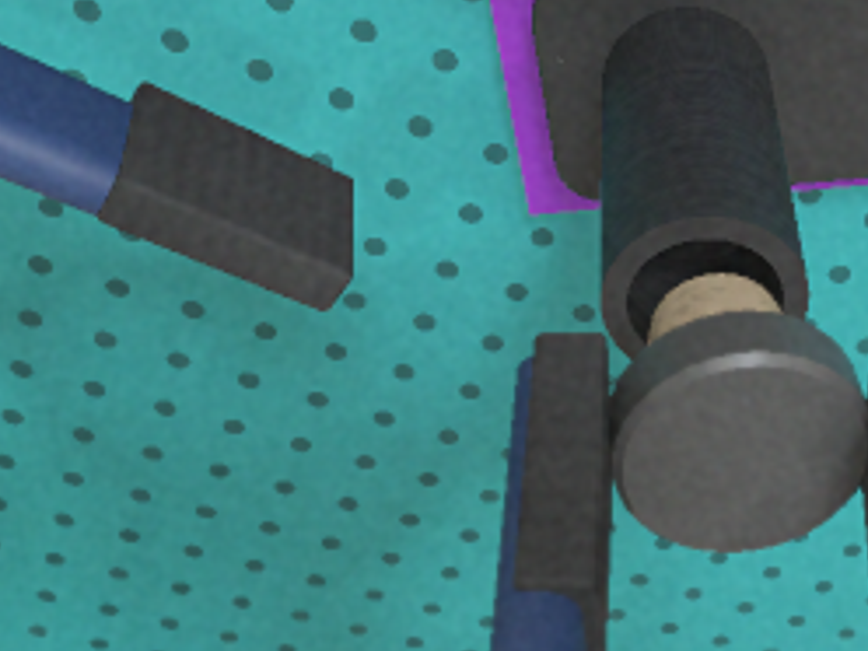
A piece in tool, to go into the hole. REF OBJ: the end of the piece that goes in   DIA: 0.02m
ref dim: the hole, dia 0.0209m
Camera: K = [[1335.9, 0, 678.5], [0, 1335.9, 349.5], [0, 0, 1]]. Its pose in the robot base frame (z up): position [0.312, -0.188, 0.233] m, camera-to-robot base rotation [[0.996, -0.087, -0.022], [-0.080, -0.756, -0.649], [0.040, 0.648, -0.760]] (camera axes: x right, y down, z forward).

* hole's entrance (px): (705, 303)
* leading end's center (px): (715, 327)
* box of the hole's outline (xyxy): [626, 238, 783, 362]
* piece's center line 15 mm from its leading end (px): (733, 408)
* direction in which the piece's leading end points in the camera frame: [-0.11, -0.60, 0.79]
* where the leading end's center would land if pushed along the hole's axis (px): (707, 248)
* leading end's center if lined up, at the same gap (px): (712, 384)
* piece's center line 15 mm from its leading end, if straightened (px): (723, 414)

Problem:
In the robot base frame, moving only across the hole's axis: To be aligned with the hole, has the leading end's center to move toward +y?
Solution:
no

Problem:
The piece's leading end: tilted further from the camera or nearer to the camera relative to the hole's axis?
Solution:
further

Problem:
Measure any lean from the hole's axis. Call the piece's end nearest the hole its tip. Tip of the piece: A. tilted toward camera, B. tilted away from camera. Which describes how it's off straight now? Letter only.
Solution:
B

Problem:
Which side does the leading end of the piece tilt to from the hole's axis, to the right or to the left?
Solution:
left

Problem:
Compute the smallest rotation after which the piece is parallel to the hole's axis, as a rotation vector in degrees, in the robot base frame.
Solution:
[3, -4, 0]

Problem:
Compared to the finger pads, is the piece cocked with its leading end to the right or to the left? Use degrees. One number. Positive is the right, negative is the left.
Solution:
-6

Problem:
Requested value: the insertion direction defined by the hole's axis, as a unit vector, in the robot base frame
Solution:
[0.00, 0.00, -1.00]

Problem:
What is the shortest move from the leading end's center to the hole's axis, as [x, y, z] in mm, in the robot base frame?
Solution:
[-0.9, -8.9, 0.0]

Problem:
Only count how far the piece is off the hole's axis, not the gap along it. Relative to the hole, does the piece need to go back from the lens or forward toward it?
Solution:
Back from the lens, 8.9 mm.

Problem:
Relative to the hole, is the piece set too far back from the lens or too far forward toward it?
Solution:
Too far forward toward the lens, 8.9 mm.
